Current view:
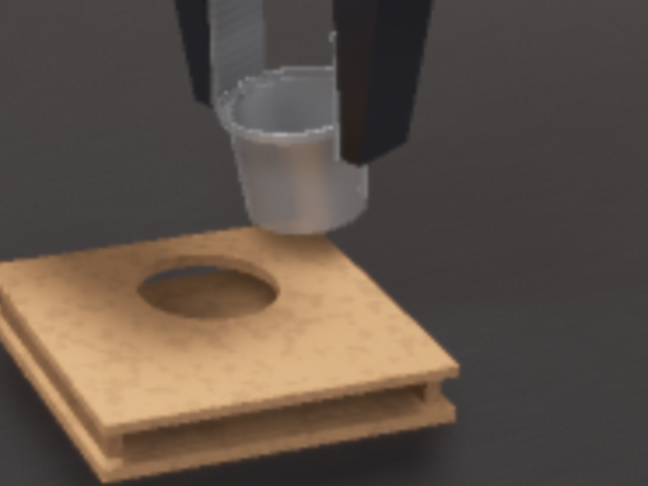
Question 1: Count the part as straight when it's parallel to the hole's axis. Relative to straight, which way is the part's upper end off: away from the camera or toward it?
Its upper end is off toward the camera.

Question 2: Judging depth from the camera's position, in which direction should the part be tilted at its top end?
Away from the camera's position

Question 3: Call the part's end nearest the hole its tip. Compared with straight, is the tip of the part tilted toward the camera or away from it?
The tip is tilted 3° away from the camera.

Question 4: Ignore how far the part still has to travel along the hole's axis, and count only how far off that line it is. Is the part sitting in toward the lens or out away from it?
out

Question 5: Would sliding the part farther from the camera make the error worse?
Yes

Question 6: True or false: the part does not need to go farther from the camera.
True

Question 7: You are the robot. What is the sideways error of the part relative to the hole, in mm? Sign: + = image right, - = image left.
+20.1 mm

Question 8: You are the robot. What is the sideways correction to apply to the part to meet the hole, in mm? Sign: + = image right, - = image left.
-20.1 mm

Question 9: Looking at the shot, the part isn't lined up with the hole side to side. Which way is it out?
Right

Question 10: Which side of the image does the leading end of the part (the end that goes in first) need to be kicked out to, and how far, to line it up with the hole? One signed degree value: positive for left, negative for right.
8°

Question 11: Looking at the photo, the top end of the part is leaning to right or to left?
left

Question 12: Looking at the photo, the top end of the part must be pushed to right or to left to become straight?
right
